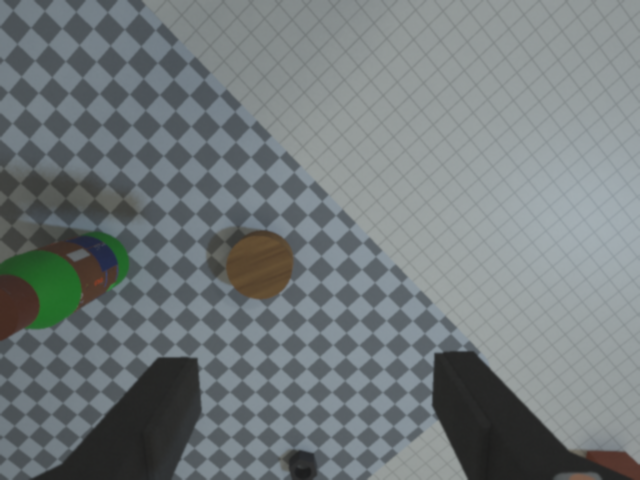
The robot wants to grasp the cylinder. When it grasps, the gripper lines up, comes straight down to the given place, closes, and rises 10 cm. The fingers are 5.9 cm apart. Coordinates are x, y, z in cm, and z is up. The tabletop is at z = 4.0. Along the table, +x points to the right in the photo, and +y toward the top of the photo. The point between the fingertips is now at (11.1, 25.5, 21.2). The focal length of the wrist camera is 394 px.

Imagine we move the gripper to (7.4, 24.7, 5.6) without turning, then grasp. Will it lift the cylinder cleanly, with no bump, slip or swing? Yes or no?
Yes
